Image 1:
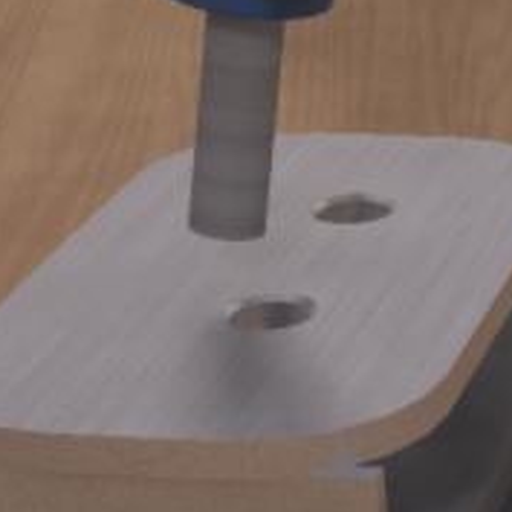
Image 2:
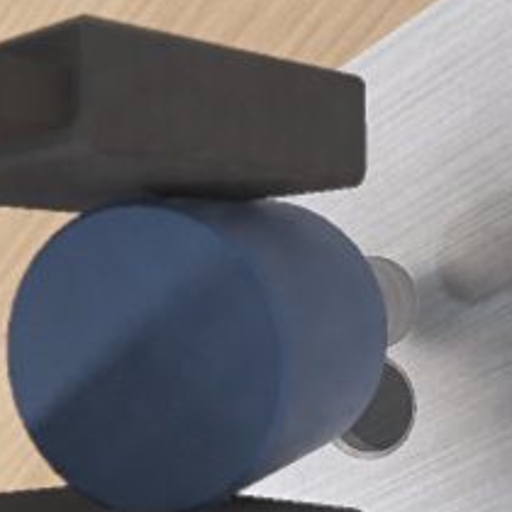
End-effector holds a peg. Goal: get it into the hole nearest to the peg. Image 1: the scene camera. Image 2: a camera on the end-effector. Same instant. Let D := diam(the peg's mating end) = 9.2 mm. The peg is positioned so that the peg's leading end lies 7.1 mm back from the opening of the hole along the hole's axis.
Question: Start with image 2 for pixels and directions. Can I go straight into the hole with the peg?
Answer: No. Swing the peg's tail end 6° toward the top of the picture and 8° further from the camera, pivoting on its tip. Move the peg 10 mm toward the bottom of the picture and 4 mm further from the camera. Then slide it straight in.
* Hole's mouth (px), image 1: [269, 311]
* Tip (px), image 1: [226, 228]
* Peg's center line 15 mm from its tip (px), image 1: [237, 109]
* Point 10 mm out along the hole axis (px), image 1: [262, 232]
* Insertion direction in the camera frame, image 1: [0.02, 0.93, 0.38]
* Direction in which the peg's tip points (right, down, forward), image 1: [-0.15, 0.93, 0.32]
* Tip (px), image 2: [373, 302]
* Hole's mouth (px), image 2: [365, 405]
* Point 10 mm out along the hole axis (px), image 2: [321, 409]
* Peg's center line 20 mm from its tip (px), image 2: [302, 320]
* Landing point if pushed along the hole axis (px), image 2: [402, 304]
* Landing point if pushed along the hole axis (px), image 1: [232, 282]
